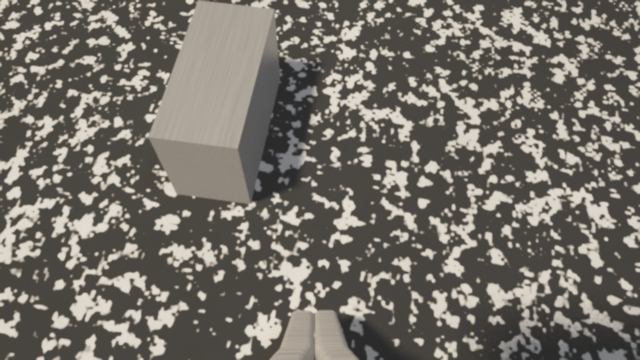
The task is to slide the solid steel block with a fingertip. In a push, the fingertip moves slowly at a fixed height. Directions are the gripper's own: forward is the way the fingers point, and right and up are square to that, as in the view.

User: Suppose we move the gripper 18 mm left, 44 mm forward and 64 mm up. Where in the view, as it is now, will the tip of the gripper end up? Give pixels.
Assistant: (263, 120)

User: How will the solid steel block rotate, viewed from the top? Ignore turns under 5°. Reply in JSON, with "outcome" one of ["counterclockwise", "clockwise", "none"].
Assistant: {"outcome": "none"}
